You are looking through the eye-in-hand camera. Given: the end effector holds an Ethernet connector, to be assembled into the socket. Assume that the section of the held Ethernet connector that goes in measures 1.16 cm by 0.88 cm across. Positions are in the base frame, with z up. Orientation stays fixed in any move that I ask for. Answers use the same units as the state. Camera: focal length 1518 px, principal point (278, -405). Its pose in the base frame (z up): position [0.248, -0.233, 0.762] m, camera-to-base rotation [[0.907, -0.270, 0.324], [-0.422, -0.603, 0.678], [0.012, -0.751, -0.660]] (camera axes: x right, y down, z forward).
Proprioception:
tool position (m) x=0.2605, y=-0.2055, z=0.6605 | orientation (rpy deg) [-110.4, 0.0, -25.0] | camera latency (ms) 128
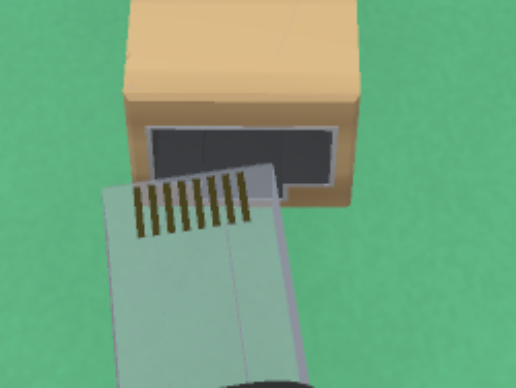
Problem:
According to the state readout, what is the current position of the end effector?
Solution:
x=0.2605, y=-0.2055, z=0.6605
